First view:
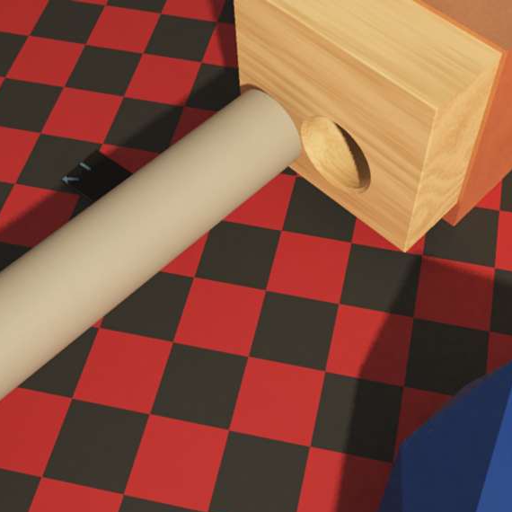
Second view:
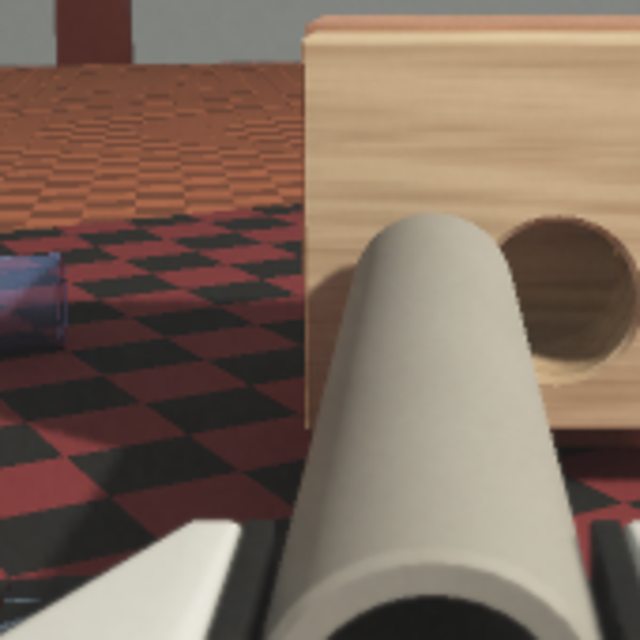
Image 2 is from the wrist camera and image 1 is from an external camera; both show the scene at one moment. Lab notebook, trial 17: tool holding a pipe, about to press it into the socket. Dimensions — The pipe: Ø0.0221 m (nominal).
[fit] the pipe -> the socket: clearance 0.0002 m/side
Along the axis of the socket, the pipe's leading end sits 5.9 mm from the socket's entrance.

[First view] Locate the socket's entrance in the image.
(335, 155)
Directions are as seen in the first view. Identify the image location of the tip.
(270, 126)
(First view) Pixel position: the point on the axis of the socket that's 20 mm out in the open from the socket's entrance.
(282, 200)
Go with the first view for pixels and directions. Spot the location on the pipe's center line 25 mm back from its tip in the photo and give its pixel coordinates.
(201, 180)
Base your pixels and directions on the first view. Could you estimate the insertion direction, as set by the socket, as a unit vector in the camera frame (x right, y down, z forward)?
[0.69, -0.61, 0.40]
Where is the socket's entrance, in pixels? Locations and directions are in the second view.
(557, 300)
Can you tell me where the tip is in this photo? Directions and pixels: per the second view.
(432, 292)
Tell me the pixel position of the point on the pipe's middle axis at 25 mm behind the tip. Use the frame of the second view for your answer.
(432, 338)
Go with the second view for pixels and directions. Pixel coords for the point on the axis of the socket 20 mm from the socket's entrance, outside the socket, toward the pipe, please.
(571, 336)
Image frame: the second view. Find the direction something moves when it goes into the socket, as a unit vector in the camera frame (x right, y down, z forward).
[0.00, -0.13, 0.99]
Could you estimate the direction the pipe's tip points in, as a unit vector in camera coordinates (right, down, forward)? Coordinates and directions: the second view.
[0.00, -0.13, 0.99]
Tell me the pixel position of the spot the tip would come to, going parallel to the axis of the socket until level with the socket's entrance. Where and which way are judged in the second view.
(432, 283)
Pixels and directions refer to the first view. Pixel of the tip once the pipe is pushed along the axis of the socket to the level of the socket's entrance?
(286, 114)
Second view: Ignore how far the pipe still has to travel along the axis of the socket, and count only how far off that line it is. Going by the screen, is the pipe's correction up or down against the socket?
The correction is down on the screen.
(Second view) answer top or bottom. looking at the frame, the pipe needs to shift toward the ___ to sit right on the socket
bottom
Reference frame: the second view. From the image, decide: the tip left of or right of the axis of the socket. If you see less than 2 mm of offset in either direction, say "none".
Left
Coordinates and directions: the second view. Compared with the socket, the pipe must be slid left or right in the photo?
Right
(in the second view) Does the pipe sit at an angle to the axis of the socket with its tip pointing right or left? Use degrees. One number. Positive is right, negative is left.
0
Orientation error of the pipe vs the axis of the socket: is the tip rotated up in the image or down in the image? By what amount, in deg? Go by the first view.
0 degrees
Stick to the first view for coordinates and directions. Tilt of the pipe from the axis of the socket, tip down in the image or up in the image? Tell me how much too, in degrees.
0 degrees
